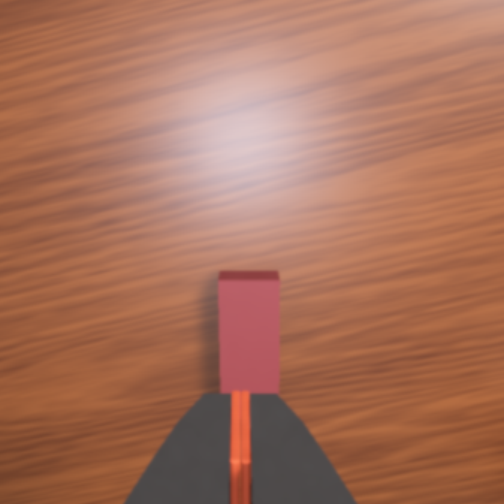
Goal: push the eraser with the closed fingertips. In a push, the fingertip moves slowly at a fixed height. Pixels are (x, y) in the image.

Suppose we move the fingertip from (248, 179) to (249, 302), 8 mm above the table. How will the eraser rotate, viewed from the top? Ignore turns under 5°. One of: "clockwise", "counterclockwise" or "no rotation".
no rotation
